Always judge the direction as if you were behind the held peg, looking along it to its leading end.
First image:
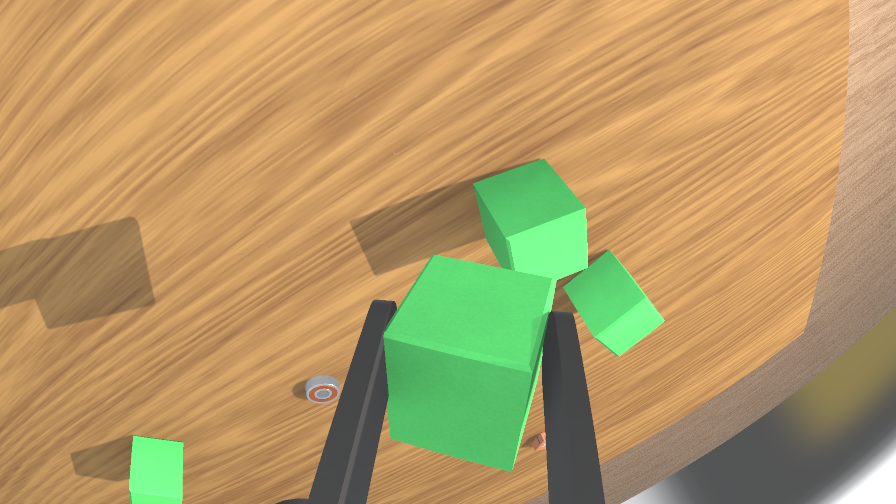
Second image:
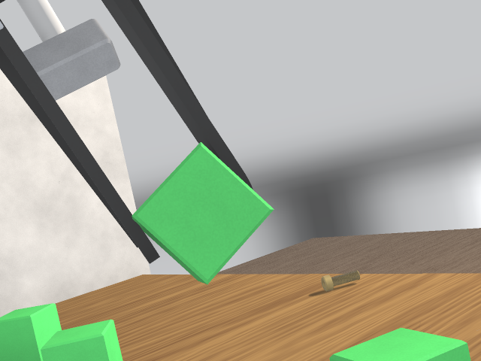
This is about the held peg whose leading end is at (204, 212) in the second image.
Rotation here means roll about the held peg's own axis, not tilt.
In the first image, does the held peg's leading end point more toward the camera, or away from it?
Away
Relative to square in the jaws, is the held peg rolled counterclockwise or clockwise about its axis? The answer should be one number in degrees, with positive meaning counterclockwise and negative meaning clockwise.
-13.6
